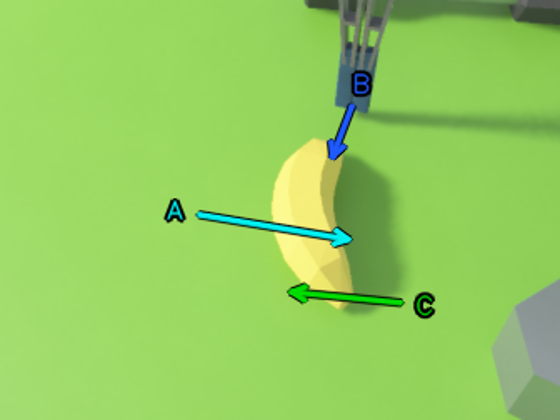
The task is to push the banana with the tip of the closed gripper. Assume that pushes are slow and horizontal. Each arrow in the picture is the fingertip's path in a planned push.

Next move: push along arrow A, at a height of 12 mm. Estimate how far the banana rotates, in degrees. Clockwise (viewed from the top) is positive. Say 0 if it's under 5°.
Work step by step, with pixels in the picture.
The push goes from (199, 214) to (348, 239).
In the picture, it goes mostly right.
The center of mass is at (310, 209).
The push's line passes below the center of mass.
Pushing right, below the center of mass, turns it counterclockwise.
Answer: -46
